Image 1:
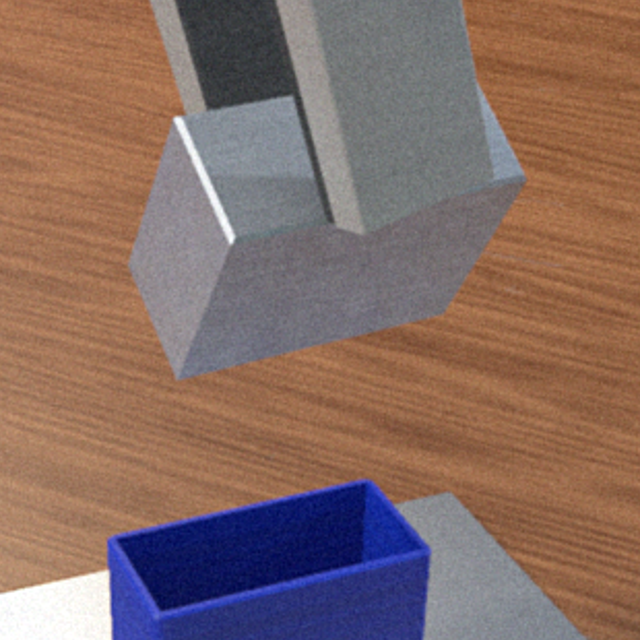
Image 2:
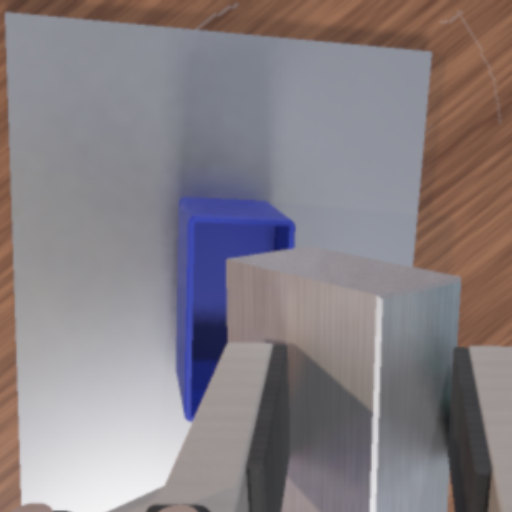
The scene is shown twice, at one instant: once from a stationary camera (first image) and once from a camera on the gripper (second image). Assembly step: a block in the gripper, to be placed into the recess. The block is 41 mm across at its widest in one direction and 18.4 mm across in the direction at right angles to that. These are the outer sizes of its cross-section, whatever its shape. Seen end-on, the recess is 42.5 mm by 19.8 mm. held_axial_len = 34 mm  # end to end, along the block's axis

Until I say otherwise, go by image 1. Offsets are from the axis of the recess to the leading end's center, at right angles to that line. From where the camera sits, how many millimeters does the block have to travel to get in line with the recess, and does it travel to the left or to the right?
2 mm, to the left
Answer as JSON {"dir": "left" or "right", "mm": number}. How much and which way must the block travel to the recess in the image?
{"dir": "left", "mm": 2}
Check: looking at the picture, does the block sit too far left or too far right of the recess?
Too far right
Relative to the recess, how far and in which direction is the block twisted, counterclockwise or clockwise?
It's twisted 4° counterclockwise.
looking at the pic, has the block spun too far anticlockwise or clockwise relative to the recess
anticlockwise
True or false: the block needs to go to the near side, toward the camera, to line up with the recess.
True
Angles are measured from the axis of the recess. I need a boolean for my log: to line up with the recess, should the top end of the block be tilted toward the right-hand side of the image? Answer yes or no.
no
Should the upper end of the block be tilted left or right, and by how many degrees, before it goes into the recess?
Left, 13 degrees
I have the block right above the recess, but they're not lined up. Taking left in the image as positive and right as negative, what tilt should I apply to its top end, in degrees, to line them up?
13°
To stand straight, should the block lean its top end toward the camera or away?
away
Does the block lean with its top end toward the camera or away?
toward
